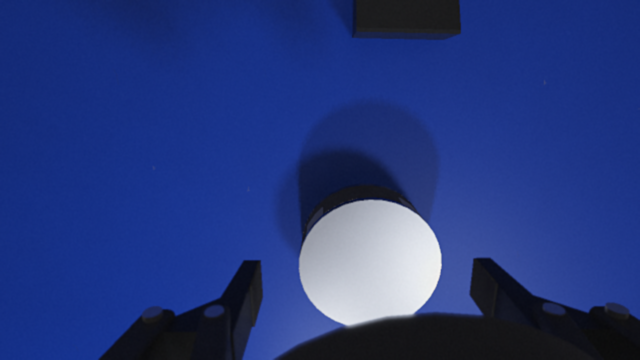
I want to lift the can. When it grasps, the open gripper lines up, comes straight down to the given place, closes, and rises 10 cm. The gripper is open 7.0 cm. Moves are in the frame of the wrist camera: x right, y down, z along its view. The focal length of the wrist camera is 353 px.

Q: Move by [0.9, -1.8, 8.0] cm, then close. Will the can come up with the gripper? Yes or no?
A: No

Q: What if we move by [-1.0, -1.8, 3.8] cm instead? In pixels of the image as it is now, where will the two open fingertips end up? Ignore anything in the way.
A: [254, 213] and [411, 212]

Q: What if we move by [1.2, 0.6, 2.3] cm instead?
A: [300, 278] and [476, 276]

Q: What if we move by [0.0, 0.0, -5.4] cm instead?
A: [214, 359] and [597, 357]

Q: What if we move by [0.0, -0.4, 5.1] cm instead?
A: [279, 240] and [425, 238]
